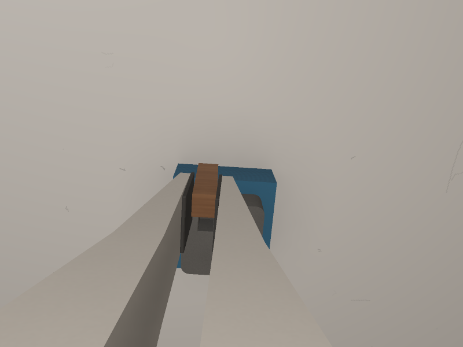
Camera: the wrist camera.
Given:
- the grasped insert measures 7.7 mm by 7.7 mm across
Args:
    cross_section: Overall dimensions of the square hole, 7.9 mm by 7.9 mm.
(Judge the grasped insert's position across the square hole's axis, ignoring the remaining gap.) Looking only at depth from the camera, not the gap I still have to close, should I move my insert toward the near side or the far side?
Toward the far side.

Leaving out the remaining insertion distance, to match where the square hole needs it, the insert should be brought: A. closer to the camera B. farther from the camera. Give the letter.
B
